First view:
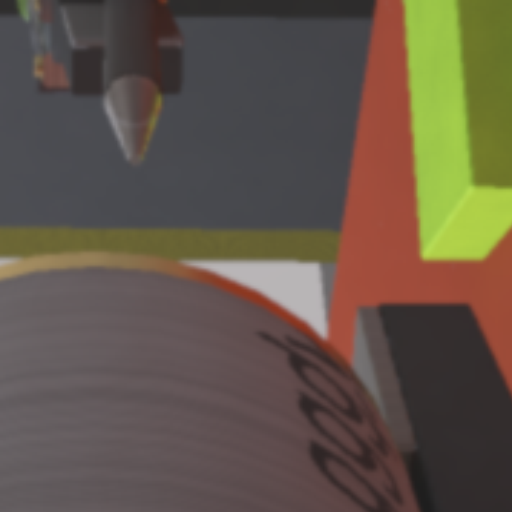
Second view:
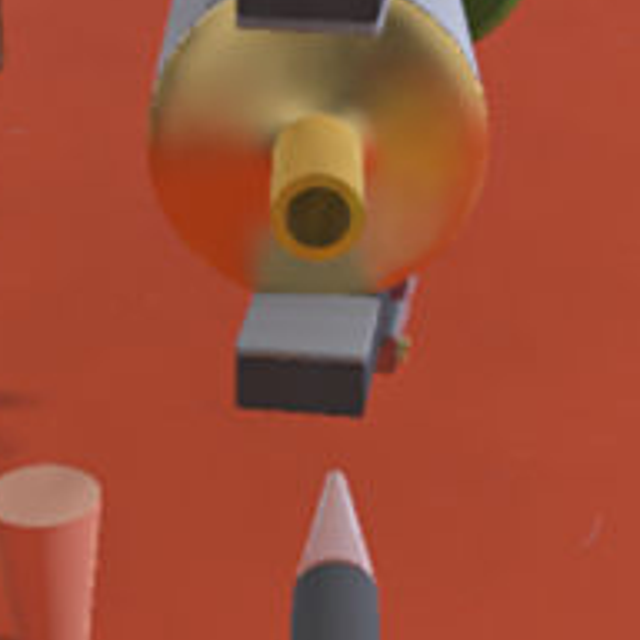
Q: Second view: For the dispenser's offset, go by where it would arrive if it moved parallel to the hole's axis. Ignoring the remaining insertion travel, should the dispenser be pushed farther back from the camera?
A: No.
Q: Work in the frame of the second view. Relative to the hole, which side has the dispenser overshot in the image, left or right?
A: Right
